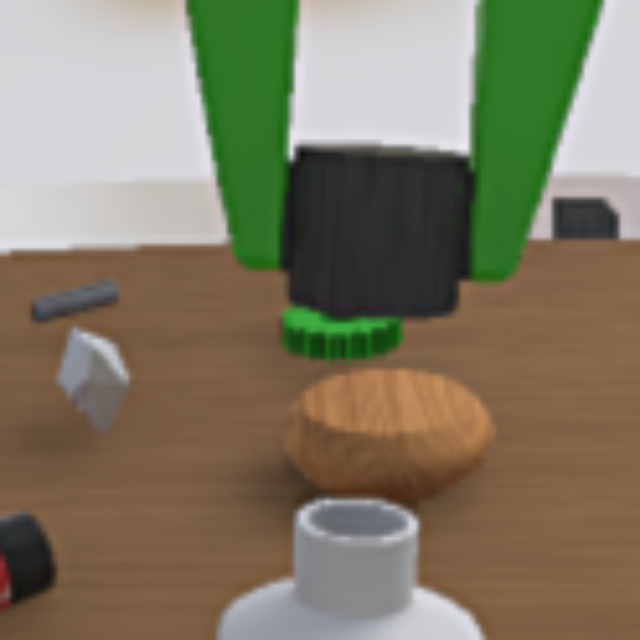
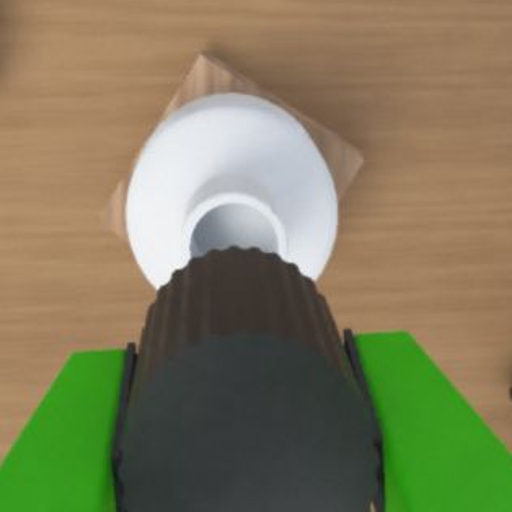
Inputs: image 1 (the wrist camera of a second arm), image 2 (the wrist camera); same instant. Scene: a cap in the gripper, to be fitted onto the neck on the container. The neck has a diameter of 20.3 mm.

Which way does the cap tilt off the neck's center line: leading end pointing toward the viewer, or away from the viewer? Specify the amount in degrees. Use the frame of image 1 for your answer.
0°
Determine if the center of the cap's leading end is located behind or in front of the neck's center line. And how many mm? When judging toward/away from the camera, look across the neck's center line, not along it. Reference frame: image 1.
0.0 mm
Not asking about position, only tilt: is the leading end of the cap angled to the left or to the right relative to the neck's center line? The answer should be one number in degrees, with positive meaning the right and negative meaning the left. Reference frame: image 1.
1
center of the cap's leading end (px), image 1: x=372, y=302
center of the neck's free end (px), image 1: x=357, y=519
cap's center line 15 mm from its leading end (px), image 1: x=378, y=206
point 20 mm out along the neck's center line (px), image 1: x=364, y=400
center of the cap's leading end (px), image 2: x=239, y=347
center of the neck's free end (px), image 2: x=234, y=248
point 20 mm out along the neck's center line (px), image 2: x=237, y=296
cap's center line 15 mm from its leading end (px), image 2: x=244, y=414
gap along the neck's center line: 35.7 mm
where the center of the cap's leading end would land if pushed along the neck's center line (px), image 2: x=233, y=248
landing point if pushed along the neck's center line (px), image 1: x=358, y=519
